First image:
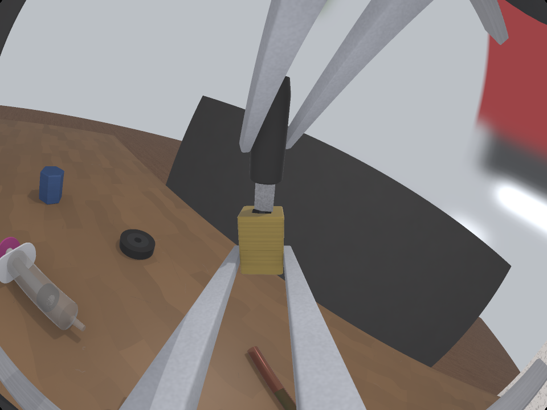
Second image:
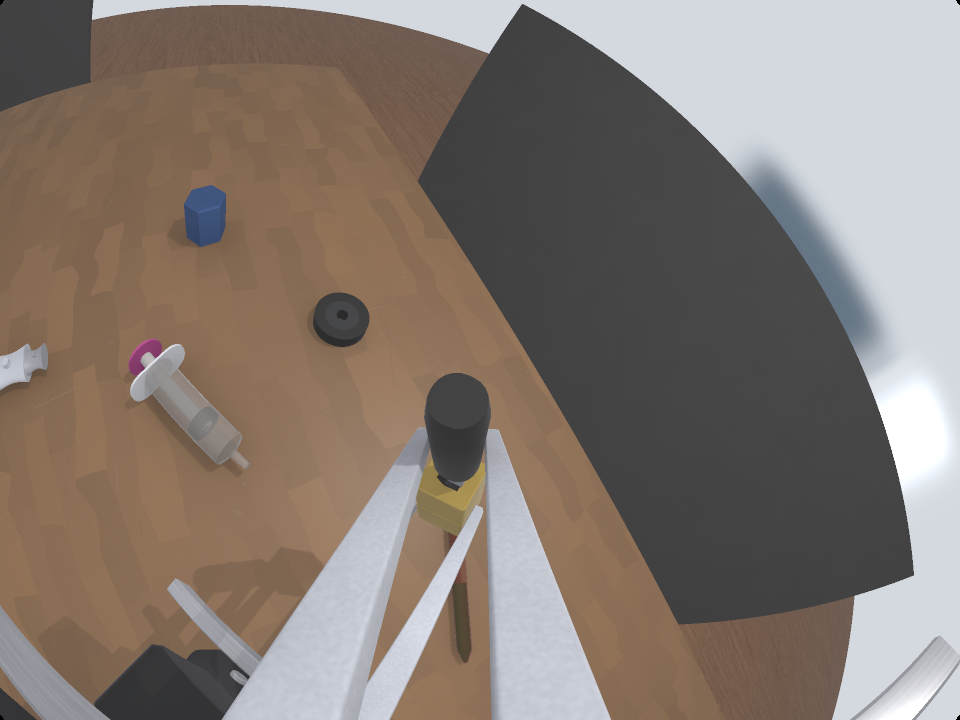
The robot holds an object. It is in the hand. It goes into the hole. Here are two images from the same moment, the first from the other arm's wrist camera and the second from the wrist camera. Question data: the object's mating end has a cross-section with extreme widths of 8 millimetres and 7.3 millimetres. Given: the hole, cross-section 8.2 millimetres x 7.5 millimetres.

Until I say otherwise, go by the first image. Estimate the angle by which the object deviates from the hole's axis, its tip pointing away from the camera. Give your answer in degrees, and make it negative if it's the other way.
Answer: 15
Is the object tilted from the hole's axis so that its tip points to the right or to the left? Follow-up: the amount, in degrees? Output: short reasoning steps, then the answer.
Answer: Tip at x=263, y=206
30 mm back along its center line: x=269, y=131
If it were straight, that would be at x=263, y=131
The difference has a component of 5.5 px to the right
At about 2.72 px/mm, that's 5.5 / 2.72 = 2.0 mm
Its back end leans asin(2.0 / 30) = 4° that way, so its tip points to the left
So: left, 4°
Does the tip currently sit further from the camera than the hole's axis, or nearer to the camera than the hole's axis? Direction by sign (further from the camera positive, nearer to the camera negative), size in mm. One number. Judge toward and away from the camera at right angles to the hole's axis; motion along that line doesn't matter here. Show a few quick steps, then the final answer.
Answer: The first image: tip at x=263, y=206, hole at x=261, y=210
The second image: tip at x=457, y=470, hole at x=452, y=475
Let g be the gap along the axis, d the offset away from the first image's camera, and s the offset to the right in the first image
s ≈ 0.9 mm
In the first image it looks 1.6 mm out along the axis: 0.97 g + 0.25 d = 1.6
In the second image it looks 1.6 mm out along the axis: 0.48 g + 0.82 d - 0.32 s = 1.6
Solving: g = 1.2 mm, d = 1.6 mm
So: 1.6
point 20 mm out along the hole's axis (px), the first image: x=261, y=159
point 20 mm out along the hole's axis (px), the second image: x=455, y=438
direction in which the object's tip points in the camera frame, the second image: [-0.06, 0.53, 0.85]
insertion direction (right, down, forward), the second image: [-0.10, 0.73, 0.68]
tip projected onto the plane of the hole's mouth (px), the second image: x=456, y=472
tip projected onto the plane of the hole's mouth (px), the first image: x=263, y=209
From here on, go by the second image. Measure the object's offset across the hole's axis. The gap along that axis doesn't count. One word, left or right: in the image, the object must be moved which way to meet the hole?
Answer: left
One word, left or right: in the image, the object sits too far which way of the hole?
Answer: right
